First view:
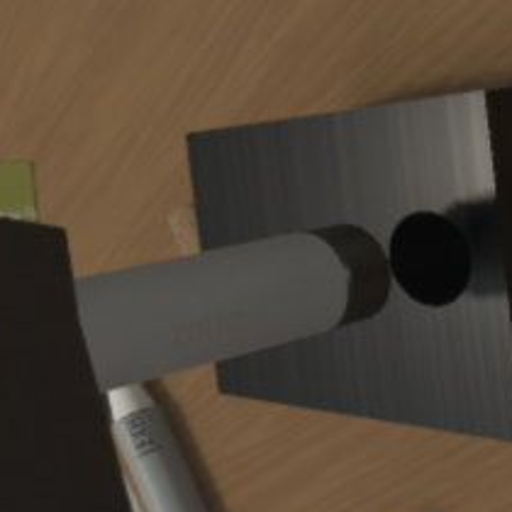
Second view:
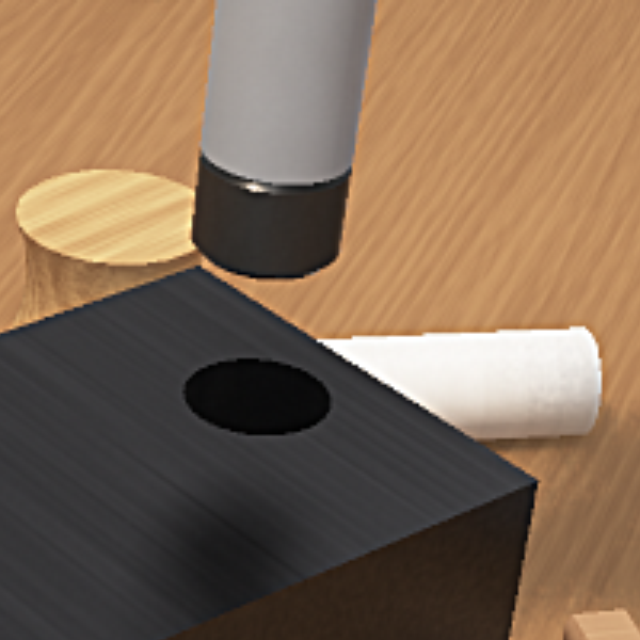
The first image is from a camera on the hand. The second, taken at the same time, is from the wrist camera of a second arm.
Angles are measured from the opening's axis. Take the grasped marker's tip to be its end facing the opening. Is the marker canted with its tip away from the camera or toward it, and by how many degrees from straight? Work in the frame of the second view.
Tip toward the camera, 1.9°
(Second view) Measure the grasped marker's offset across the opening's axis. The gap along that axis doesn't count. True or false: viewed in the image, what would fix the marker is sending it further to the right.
True
